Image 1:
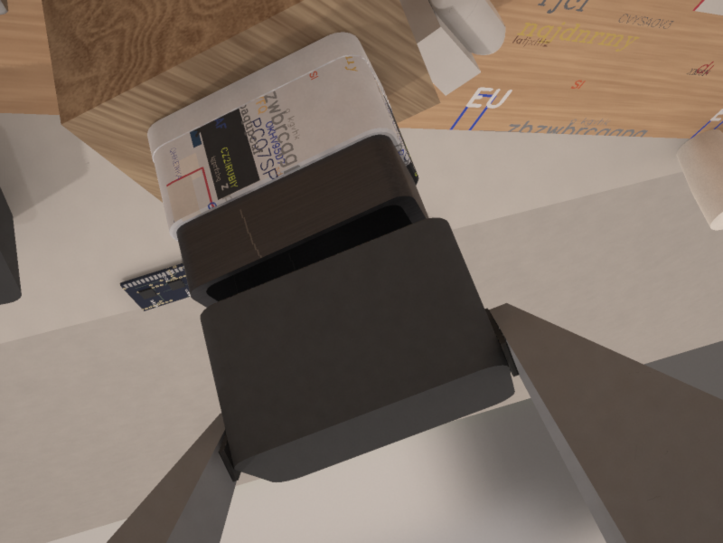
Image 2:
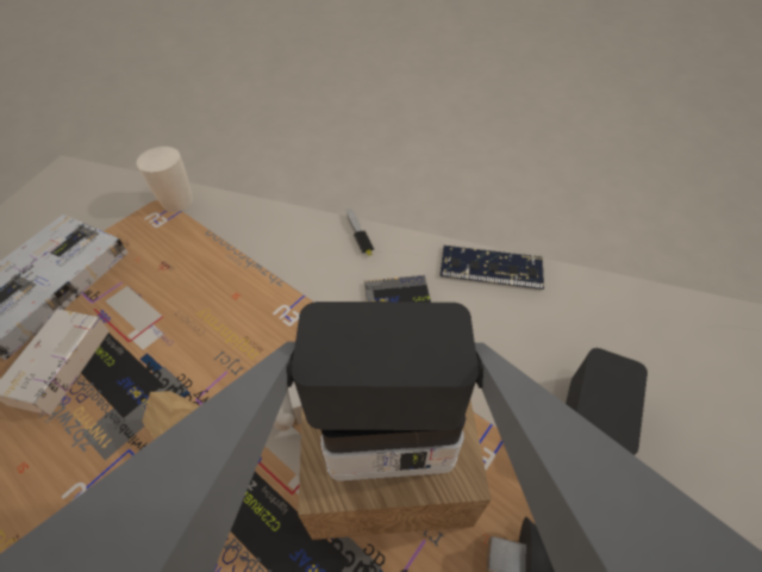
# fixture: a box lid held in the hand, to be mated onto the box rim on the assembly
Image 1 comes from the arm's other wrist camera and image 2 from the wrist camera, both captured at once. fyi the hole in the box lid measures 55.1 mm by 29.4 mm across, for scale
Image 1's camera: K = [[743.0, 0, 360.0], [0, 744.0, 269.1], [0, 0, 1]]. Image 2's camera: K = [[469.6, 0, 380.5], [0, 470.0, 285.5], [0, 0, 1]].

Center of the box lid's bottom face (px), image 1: (335, 288)
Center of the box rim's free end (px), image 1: (317, 266)
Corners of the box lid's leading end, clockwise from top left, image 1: (190, 312), (444, 210), (462, 267), (247, 352)
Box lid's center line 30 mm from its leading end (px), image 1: (376, 413)
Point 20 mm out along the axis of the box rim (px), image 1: (342, 344)
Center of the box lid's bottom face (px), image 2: (384, 389)
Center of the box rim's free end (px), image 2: (391, 397)
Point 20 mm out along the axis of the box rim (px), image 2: (391, 372)
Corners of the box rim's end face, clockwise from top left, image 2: (320, 368), (454, 359), (467, 428), (320, 438)
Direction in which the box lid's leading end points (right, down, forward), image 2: [0.00, 0.63, 0.78]
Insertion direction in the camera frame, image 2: [0.00, 0.63, 0.78]
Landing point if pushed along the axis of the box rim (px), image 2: (384, 397)
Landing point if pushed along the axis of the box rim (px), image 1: (327, 262)
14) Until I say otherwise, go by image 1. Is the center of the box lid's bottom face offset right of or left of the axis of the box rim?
Right
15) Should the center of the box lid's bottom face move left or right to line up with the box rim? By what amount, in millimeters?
Left, 2 mm
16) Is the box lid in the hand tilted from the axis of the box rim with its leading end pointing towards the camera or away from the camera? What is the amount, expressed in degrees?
0°
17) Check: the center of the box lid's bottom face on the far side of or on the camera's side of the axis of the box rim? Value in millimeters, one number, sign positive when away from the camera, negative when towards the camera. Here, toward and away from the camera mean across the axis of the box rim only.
-1
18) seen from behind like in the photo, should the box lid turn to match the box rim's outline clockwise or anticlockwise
anticlockwise
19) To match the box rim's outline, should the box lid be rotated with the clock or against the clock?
against
